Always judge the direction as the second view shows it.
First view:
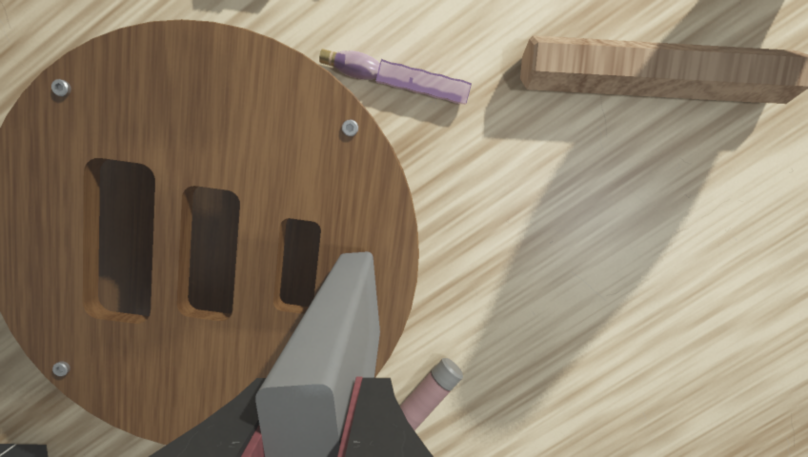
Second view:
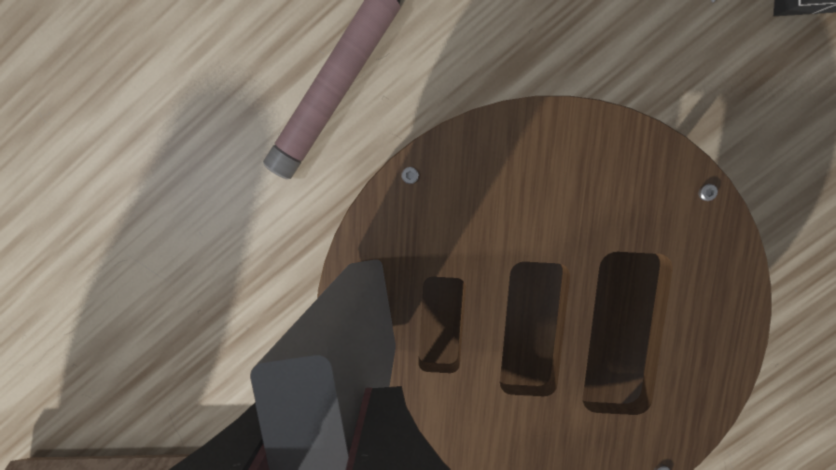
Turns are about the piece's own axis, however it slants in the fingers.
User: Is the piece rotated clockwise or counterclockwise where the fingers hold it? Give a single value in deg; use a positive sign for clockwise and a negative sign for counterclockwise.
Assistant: -4.0
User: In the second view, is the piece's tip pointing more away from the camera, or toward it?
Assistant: Away
